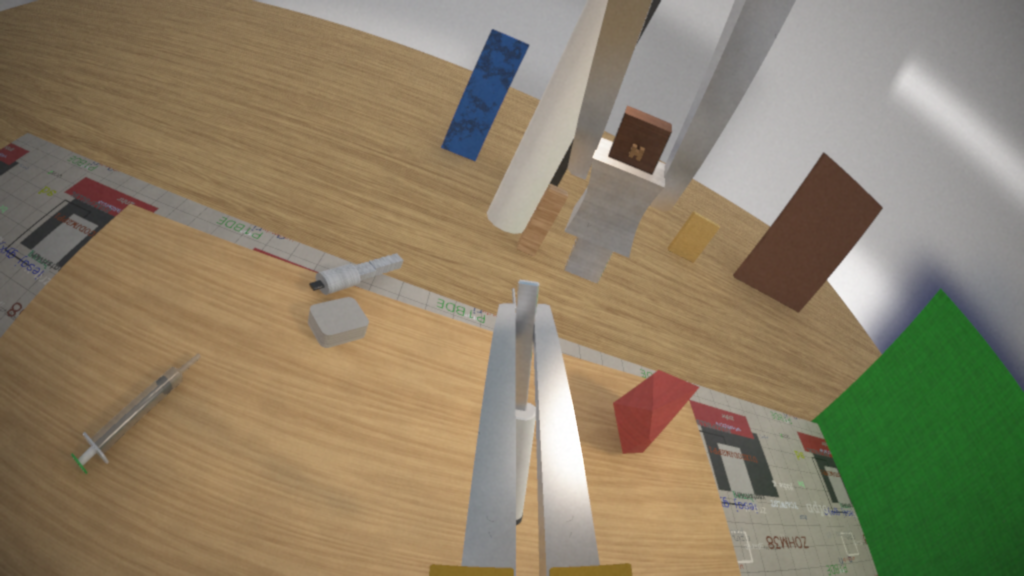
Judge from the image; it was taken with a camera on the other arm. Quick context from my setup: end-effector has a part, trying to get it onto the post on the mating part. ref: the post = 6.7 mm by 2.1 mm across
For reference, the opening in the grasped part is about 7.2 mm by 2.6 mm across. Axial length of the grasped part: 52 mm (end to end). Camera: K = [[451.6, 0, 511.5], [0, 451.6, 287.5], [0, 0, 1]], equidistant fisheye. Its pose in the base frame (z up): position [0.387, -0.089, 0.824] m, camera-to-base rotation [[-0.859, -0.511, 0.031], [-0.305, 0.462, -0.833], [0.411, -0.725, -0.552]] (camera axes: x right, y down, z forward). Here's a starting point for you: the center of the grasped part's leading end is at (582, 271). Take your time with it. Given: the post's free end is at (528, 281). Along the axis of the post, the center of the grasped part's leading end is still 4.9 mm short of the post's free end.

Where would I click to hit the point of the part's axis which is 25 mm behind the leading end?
(611, 205)

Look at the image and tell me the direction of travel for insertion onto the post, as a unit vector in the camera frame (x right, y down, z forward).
[-0.05, 0.86, 0.50]

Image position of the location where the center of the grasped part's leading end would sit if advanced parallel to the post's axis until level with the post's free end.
(580, 285)

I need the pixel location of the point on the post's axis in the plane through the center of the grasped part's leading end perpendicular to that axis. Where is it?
(529, 267)

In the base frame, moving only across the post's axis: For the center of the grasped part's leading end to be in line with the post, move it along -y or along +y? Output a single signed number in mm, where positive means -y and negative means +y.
-4.2

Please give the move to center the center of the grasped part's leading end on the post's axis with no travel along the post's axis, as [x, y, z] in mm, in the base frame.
[14.5, 4.2, -5.9]

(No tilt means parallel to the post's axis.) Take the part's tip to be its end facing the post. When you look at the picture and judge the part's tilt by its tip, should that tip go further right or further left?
The tip should go further right.

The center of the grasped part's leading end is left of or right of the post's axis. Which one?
Right

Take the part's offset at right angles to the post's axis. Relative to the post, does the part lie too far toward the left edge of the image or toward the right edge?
It lies too far toward the right edge.

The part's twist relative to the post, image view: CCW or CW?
CW

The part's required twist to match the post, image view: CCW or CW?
CCW

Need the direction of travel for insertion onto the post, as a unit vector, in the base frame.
[-0.38, 0.00, -0.93]

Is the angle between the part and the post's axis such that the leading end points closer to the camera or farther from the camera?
Farther

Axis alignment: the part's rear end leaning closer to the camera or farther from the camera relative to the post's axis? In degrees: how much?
12.2° closer

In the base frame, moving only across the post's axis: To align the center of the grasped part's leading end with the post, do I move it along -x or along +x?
+x
